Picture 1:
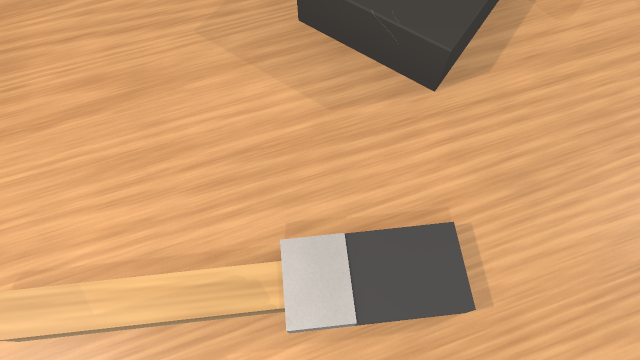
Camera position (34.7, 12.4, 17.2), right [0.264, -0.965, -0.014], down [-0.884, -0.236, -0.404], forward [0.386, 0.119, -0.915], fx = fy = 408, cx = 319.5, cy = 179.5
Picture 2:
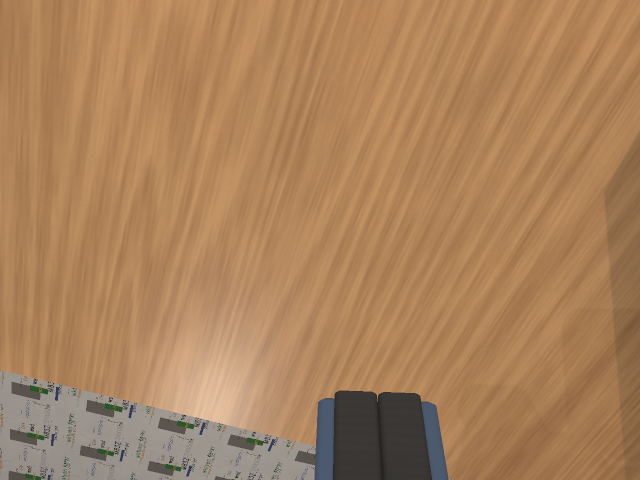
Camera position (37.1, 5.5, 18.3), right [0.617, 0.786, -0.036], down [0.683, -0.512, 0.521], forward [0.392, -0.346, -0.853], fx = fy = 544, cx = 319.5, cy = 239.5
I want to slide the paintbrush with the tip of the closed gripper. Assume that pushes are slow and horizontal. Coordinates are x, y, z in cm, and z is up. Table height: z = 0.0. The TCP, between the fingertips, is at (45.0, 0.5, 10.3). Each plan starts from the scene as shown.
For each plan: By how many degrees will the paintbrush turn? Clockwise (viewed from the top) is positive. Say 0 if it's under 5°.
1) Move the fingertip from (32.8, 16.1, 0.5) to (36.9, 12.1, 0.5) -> -12
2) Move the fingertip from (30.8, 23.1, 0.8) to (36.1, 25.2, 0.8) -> 24
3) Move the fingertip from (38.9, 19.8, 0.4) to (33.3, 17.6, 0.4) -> -30
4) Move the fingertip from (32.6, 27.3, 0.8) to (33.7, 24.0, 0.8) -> 0
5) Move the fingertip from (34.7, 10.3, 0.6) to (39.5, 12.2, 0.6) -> -26
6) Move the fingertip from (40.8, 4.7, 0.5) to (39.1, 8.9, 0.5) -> 0
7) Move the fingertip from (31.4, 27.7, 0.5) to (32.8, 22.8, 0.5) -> 0
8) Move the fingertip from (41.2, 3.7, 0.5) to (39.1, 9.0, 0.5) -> 0
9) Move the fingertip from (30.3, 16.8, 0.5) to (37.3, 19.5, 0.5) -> 29
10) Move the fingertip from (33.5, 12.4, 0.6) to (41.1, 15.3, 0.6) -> -41
